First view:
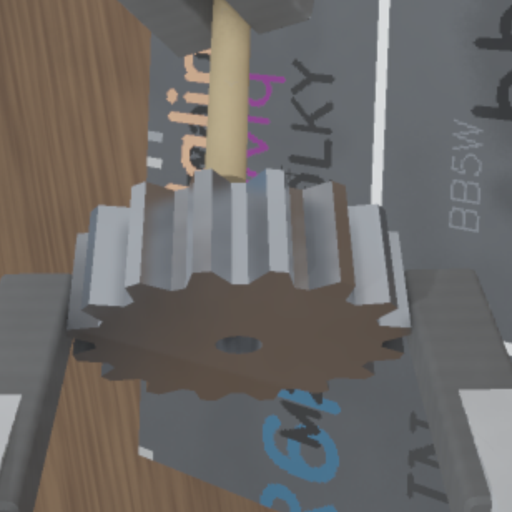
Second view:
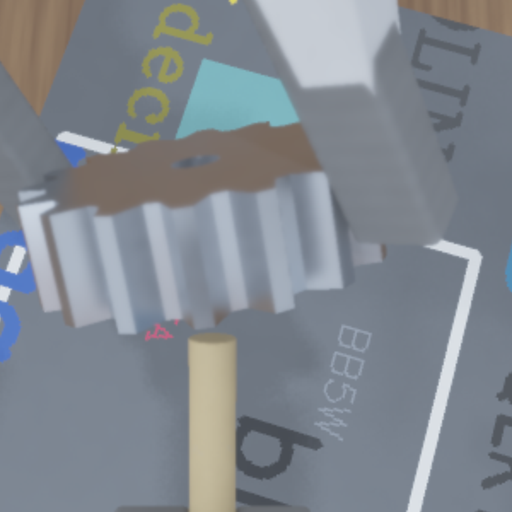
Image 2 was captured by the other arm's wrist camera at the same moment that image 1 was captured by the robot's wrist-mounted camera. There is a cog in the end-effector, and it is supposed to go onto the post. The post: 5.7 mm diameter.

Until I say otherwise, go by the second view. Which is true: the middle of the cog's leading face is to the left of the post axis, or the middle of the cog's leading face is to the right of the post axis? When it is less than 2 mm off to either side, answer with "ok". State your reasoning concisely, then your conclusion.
Leading end at (213, 262), post at (212, 338)
Gap along the axis ≈ 8.8 mm
Pushed straight on, it lands at (213, 331)
Its miss has a component of 1.1 px right
Scale that way ≈ 8.1 px/mm
Offset = 1.1 / 8.1 = 0.1 mm
Final answer: ok
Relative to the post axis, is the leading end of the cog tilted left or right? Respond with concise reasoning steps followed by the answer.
Leading end at (213, 262)
10 mm back along its center line: (199, 184)
If it were straight, that would be at (213, 181)
The difference has a component of 14.1 px left
At about 8.24 px/mm, that's 14.1 / 8.24 = 1.7 mm
Its back end leans asin(1.7 / 10) = 10° that way, so its leading end points right
Final answer: Right
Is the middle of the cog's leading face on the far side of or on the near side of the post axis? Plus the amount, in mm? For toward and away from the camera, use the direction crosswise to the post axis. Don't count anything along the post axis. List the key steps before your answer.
The second view: leading end at (213, 262), post at (212, 338)
The first view: leading end at (237, 251), post at (225, 181)
Let g be the gap along the axis, d the offset away from the second view's camera, and s the offset to the right in the second view
s ≈ 0.1 mm
In the second view it looks 9.4 mm out along the axis: 0.97 g + 0.23 d = 9.4
In the first view it looks 2.1 mm across the axis (right is positive): 0.62 d - 0.79 s = 2.1
Solving: g = 8.9 mm, d = 3.5 mm
Final answer: Far side, 3.5 mm
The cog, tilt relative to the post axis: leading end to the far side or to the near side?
Far side
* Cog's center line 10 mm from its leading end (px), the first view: (238, 323)
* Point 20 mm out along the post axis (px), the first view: (219, 333)
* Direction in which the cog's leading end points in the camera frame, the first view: [-0.01, -0.76, 0.65]
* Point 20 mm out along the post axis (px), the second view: (212, 173)
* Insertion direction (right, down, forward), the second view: [0.00, 0.99, 0.15]
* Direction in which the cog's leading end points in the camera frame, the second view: [0.17, 0.94, 0.30]
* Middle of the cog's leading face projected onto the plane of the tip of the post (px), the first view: (239, 187)
